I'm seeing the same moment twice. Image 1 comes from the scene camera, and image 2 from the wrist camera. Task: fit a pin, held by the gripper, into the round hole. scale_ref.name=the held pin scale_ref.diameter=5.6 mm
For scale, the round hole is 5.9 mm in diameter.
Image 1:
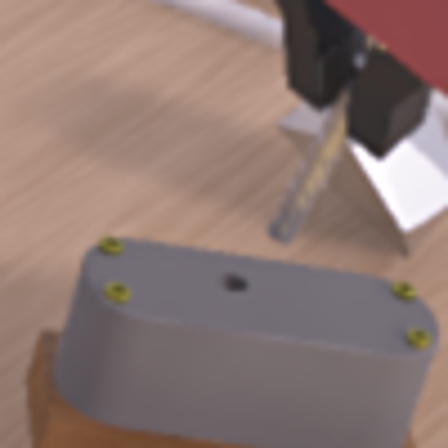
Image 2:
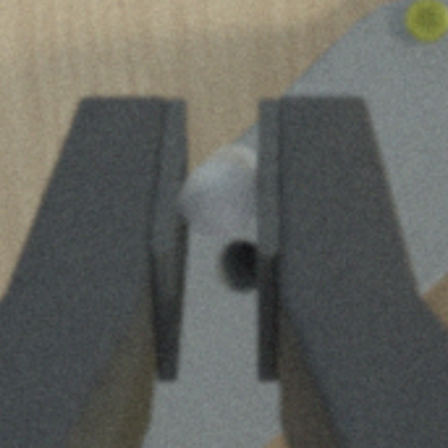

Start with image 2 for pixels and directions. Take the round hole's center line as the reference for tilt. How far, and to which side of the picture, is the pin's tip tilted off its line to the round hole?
10° to the left
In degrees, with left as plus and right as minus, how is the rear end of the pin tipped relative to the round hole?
-10°
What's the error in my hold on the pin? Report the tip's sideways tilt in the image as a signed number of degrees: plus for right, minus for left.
-10°
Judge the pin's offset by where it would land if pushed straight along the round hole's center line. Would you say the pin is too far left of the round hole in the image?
No
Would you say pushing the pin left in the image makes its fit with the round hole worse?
No
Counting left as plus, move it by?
0.6 mm
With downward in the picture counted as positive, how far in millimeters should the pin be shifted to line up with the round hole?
+10.7 mm
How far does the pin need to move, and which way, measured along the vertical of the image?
10.7 mm toward the bottom
